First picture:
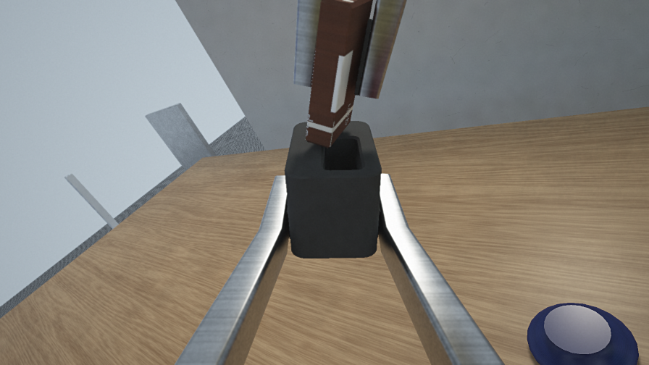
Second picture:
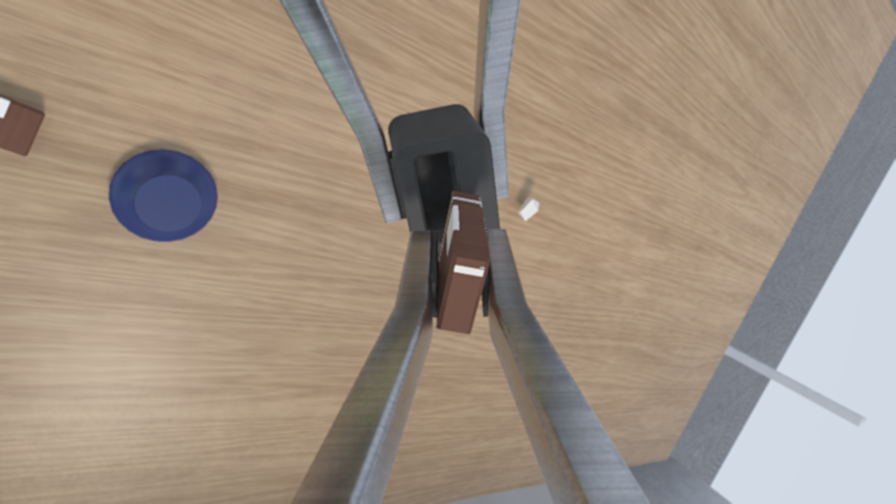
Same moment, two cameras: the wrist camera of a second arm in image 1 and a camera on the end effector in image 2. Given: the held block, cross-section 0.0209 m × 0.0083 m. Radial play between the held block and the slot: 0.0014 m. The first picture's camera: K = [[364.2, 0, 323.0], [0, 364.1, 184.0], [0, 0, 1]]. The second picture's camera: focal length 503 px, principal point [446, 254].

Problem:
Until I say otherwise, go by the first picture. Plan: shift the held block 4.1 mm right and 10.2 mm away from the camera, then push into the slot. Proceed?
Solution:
No. That move goes the wrong way. Tilt the held block's rear end 8.7° left and 6.3° away from the camera, pivoting on its tip. Turn it 20.5° counterclockwise, as seen from its rear end. Shift the held block 4.1 mm right and 10.2 mm toward the camera. Then guide it straight in.
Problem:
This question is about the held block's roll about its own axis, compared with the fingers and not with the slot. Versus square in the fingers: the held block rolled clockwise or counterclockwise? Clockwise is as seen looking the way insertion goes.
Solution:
clockwise
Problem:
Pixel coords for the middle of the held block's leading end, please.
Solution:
[328, 132]
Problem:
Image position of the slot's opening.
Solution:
[341, 151]
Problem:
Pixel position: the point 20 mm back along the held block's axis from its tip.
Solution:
[337, 73]
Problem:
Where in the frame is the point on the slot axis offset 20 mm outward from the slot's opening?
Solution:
[341, 86]
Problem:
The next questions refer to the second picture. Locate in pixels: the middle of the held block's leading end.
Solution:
[459, 225]
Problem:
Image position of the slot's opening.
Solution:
[439, 193]
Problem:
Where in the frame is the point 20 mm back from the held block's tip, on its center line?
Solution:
[460, 255]
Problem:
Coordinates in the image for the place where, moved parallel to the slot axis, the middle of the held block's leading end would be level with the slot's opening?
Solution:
[457, 221]
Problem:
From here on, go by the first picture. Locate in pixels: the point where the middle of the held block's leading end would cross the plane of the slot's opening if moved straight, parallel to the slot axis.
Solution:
[328, 138]
